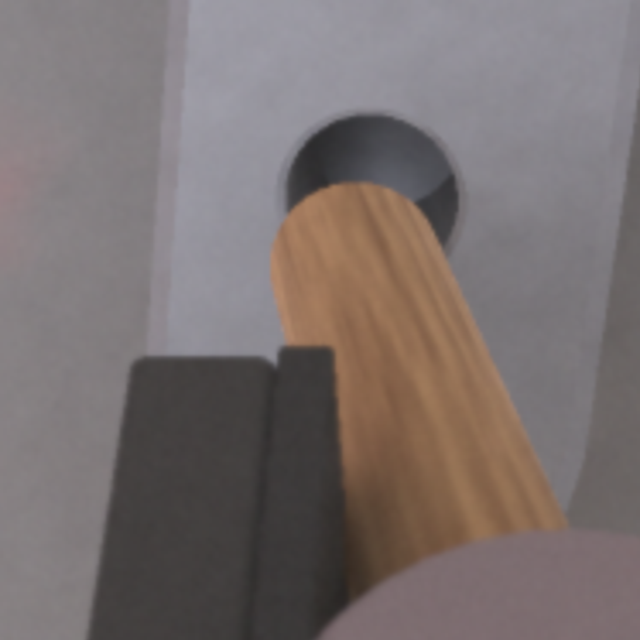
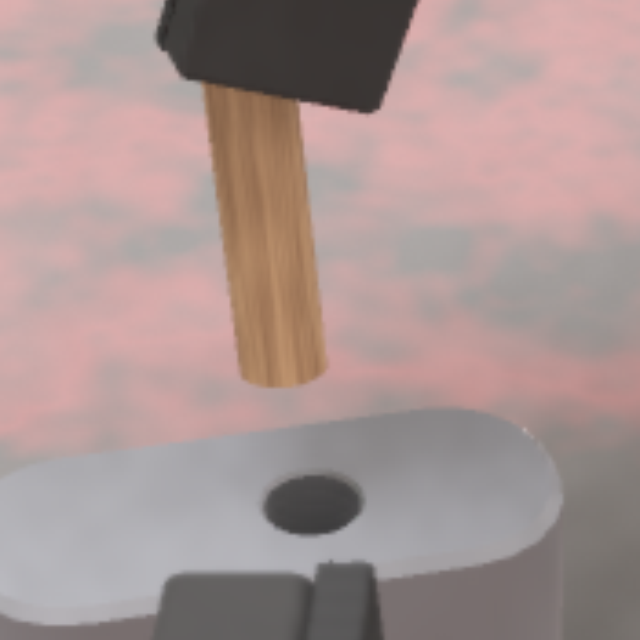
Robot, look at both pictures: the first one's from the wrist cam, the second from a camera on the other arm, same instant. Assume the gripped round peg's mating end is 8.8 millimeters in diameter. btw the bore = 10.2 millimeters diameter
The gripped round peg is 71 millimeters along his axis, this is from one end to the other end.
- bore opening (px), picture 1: [371, 202]
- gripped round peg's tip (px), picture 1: [354, 265]
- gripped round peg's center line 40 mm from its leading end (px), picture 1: [473, 602]
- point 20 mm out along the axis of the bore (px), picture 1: [349, 314]
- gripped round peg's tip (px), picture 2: [283, 367]
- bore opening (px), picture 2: [311, 501]
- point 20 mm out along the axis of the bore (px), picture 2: [299, 344]
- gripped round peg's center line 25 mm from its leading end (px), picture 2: [254, 127]
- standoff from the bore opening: 17.5 mm
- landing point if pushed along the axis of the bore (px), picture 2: [295, 504]
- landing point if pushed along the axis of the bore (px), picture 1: [373, 172]
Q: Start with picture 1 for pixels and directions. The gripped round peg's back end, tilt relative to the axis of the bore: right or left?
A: right
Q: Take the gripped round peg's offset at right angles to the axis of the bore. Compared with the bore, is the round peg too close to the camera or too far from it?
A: Too close
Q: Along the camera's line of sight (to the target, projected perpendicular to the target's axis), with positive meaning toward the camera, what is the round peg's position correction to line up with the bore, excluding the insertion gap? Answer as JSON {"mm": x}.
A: {"mm": -1.8}
